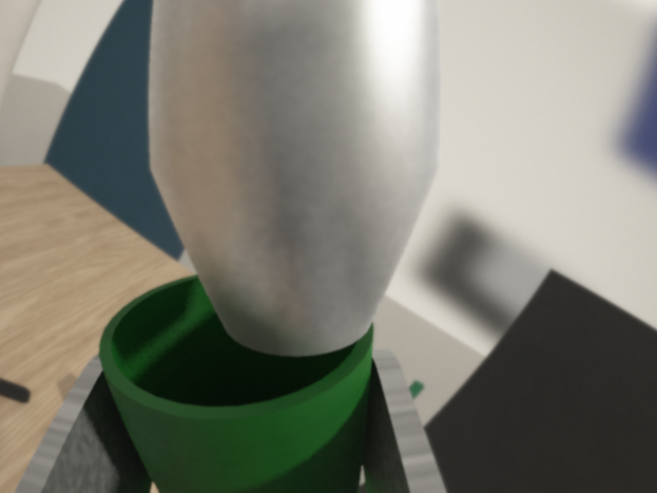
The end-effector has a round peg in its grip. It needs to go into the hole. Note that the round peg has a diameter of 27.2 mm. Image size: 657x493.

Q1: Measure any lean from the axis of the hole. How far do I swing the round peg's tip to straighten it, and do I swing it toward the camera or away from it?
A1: 3°, away from the camera

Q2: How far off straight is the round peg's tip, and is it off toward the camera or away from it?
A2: 3°, toward the camera

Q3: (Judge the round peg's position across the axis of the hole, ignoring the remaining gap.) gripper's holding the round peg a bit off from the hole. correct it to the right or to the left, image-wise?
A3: to the left

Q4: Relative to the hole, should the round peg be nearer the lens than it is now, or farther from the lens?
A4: Farther

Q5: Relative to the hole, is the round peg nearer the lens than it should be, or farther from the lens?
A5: Nearer

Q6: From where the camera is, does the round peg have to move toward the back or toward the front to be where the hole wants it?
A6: back
